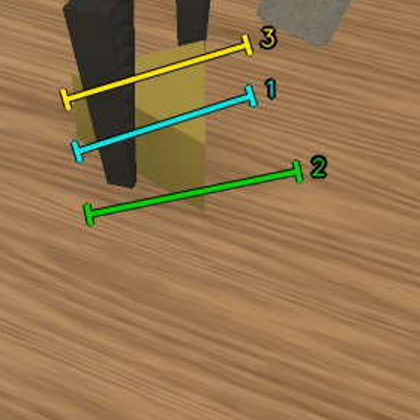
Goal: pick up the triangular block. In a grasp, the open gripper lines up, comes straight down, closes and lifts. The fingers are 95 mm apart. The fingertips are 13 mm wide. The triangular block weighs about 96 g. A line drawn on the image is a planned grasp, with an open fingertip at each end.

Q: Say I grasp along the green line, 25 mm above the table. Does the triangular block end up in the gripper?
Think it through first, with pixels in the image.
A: Open fingertips: (88, 214) and (297, 171)
Way in: clear.
Between the pads: nothing. They close 7 mm to the side of it.
Answer: No
